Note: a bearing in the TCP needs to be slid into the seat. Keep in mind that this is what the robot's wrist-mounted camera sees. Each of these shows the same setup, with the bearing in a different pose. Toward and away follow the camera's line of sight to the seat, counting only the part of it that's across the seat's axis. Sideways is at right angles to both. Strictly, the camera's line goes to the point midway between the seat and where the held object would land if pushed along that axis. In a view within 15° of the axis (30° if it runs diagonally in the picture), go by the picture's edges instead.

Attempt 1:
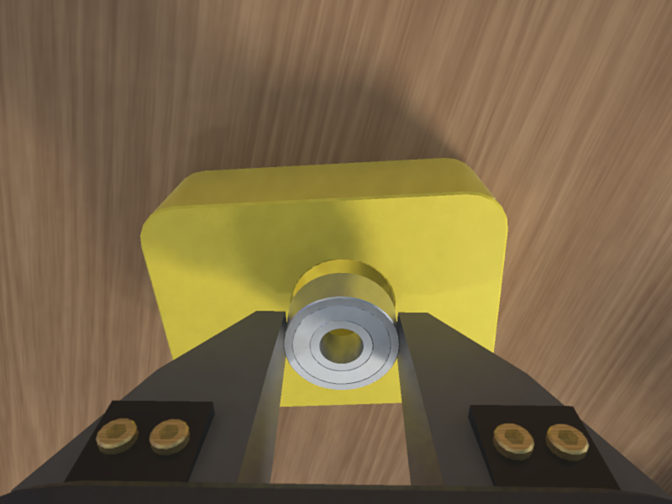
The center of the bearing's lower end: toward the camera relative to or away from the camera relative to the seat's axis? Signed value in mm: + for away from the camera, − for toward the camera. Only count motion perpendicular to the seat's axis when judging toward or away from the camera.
-2.7
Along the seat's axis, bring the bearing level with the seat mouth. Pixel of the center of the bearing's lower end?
[341, 297]
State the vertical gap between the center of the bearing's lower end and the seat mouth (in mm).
11.0 mm

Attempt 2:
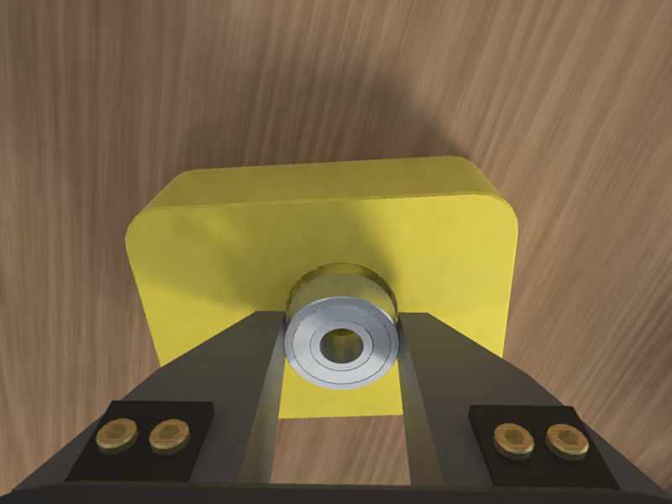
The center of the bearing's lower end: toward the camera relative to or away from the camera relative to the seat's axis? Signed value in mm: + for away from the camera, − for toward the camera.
+0.3
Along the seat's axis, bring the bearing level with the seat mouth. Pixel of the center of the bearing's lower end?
[341, 313]
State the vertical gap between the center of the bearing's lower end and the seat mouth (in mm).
3.0 mm

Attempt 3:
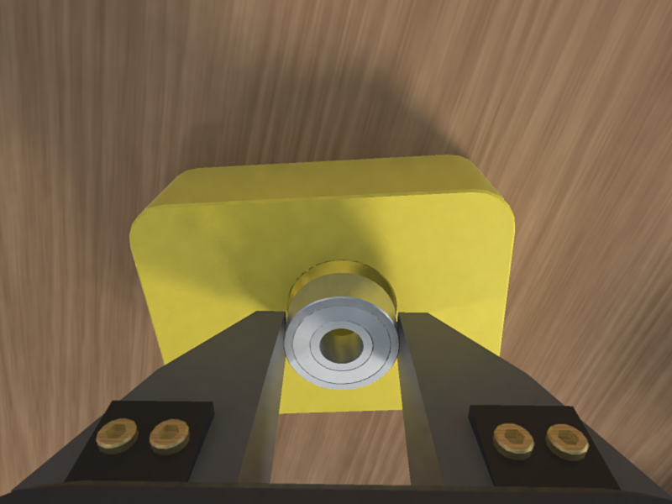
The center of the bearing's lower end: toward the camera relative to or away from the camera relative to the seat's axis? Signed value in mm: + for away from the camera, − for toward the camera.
0.0
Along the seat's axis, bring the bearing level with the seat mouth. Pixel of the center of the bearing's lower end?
[341, 308]
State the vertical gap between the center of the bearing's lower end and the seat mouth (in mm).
5.4 mm

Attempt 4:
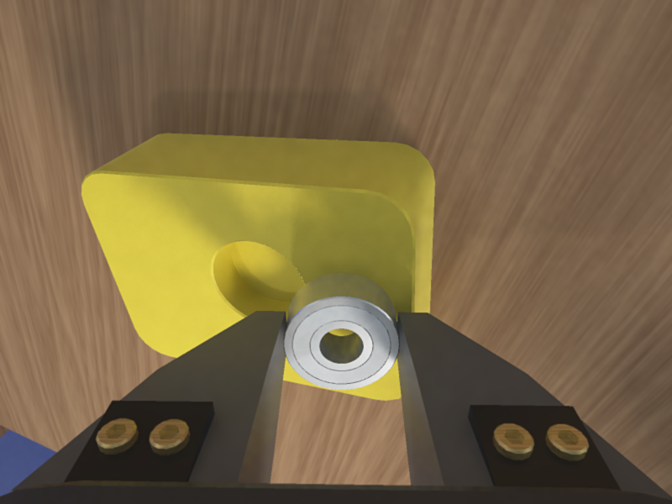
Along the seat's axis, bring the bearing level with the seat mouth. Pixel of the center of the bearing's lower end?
[346, 308]
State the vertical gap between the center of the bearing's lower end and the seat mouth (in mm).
4.8 mm

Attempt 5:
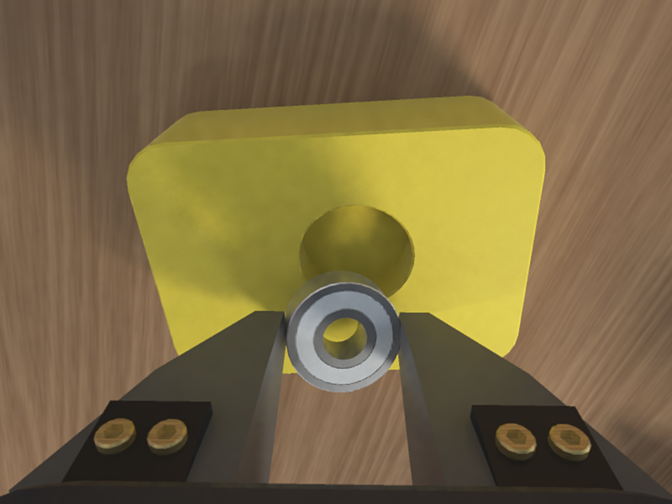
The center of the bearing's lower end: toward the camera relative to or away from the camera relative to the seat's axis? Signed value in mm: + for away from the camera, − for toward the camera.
+17.1
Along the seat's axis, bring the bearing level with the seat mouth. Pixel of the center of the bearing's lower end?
[338, 311]
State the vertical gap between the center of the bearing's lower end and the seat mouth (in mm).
5.1 mm

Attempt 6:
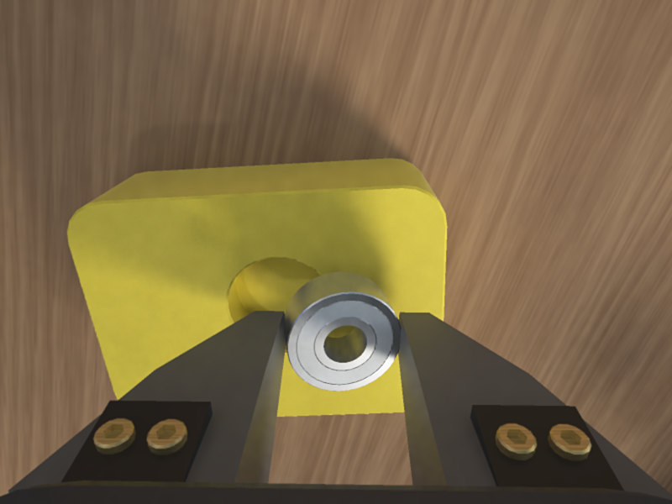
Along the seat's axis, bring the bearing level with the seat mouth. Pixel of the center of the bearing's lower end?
[337, 309]
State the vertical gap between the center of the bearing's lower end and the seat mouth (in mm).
5.5 mm

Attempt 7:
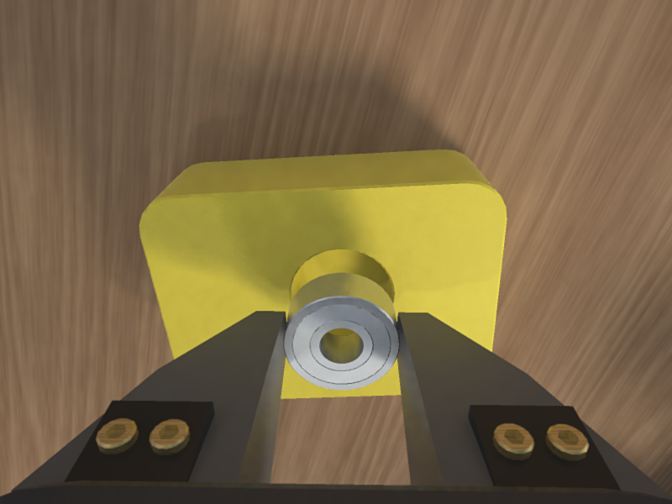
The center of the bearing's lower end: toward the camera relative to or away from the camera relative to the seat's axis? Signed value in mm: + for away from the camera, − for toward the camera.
0.0
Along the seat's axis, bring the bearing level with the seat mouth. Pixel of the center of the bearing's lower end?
[341, 295]
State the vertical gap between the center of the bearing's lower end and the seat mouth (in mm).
12.1 mm

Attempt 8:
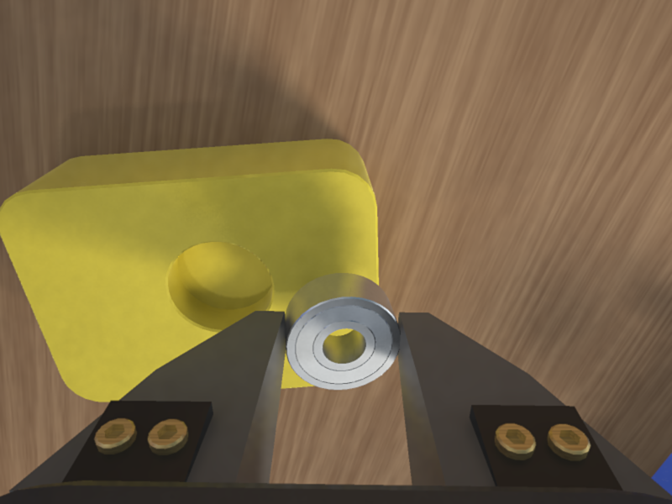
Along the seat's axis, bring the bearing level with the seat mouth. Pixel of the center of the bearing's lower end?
[336, 294]
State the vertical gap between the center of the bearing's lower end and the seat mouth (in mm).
12.4 mm
